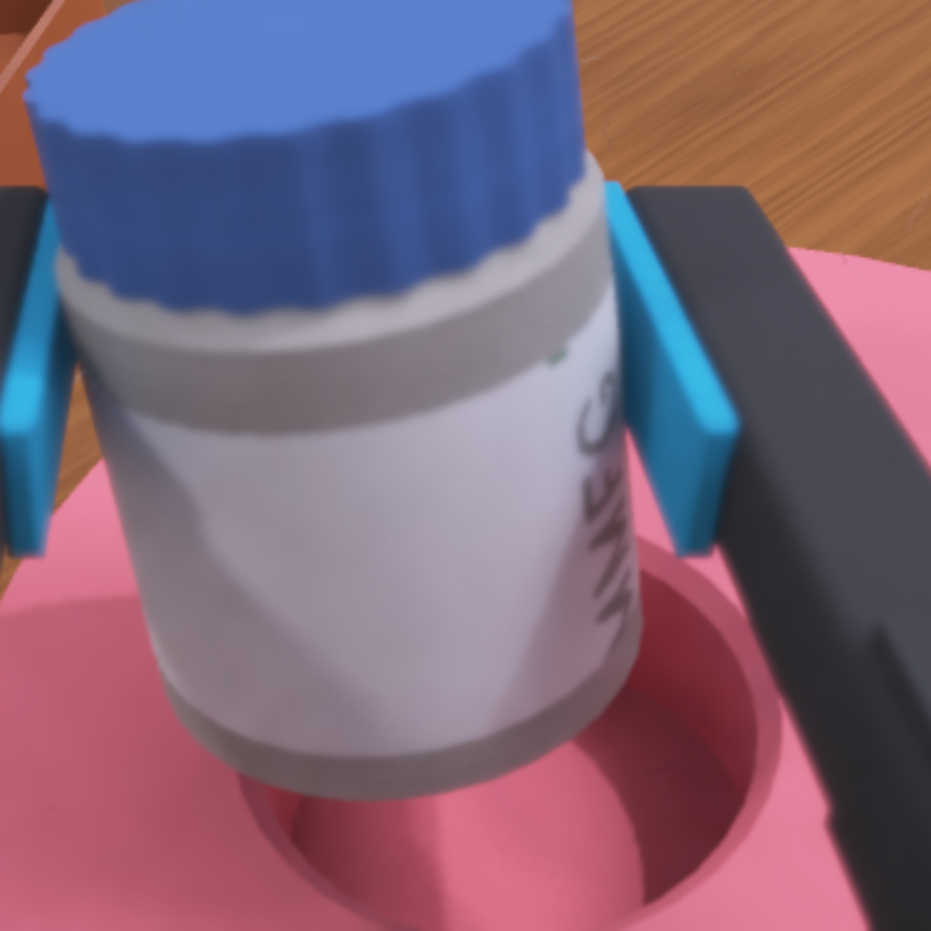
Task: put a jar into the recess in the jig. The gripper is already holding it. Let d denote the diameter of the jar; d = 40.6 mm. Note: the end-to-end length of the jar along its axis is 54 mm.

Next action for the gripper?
Swing the jar's tail end 8° towards the camera, pivoting on its leading end. Move the jar 7.6 mm right and 2.3 mm away from the camera. Then push it straight in.
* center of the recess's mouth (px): (496, 698)
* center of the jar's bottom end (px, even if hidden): (398, 637)
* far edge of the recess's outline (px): (465, 526)
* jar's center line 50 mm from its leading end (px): (302, 89)
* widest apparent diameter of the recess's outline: 505 px
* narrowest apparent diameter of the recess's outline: 400 px
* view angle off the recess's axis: 40°
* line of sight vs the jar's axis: 50°
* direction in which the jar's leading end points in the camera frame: [0.18, 0.88, 0.43]
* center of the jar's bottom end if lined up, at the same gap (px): (484, 605)
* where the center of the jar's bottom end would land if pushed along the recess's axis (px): (414, 729)
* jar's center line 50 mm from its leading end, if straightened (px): (308, 129)
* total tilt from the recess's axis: 8°
